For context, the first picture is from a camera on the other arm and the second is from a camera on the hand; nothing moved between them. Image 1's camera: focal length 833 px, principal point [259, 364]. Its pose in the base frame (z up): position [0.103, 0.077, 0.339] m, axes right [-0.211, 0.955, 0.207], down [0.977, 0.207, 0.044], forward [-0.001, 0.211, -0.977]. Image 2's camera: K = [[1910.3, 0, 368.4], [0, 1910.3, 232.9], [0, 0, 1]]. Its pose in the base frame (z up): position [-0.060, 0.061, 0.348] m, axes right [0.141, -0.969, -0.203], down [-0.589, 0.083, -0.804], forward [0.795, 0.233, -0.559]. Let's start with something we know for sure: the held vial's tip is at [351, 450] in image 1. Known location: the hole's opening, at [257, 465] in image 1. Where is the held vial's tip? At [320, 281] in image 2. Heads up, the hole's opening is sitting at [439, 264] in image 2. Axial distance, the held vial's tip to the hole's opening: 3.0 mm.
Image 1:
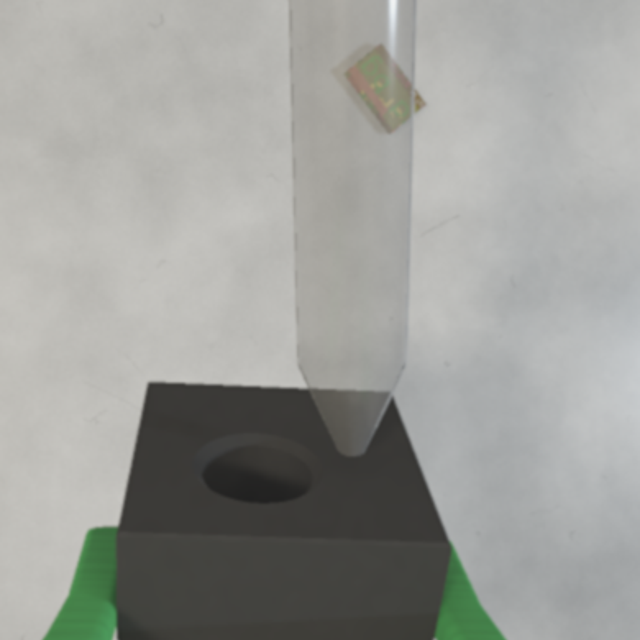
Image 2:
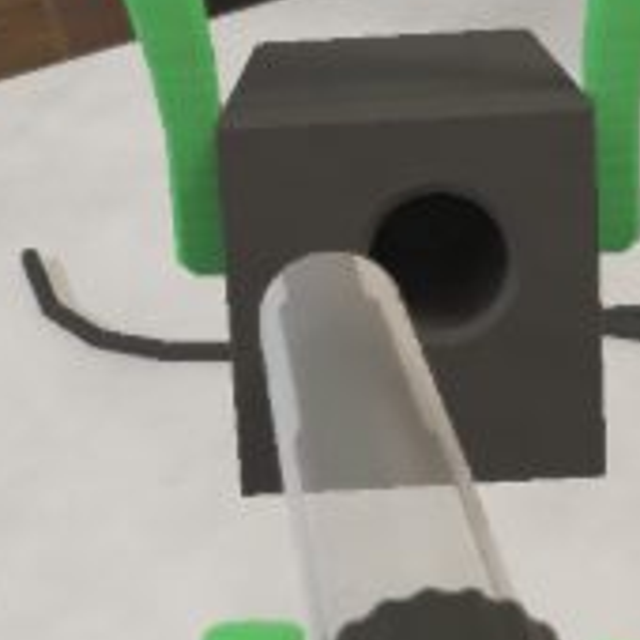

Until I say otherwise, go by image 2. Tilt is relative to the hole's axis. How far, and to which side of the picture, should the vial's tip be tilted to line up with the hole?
6° to the right

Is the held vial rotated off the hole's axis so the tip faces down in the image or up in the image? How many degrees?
4 degrees up

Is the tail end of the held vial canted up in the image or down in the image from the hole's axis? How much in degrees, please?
4 degrees down

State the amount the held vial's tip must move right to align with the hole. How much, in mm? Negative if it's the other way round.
+13.9

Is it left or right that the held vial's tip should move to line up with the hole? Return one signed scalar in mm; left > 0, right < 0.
-13.9

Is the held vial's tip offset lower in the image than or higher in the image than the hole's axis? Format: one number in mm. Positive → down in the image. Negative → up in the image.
+1.4

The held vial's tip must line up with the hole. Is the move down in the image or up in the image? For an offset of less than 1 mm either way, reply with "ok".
up
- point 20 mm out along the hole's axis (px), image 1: [266, 344]
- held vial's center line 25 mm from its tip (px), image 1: [351, 289]
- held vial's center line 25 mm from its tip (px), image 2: [340, 353]
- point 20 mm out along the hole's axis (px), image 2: [446, 305]
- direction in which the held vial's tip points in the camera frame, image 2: [-0.11, -0.28, 0.96]
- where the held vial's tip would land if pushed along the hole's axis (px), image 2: [321, 275]
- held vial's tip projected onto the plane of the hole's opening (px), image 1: [349, 467]
